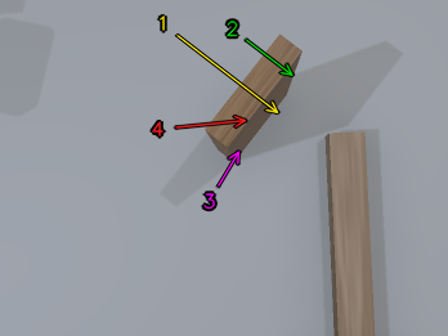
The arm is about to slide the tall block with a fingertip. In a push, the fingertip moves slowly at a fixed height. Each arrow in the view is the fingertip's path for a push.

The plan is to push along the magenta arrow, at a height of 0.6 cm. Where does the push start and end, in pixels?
From (218, 186) to (238, 152)

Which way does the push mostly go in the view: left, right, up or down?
up

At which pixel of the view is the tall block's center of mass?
(253, 109)

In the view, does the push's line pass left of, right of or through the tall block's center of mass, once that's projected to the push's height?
Through it

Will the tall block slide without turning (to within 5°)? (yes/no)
yes
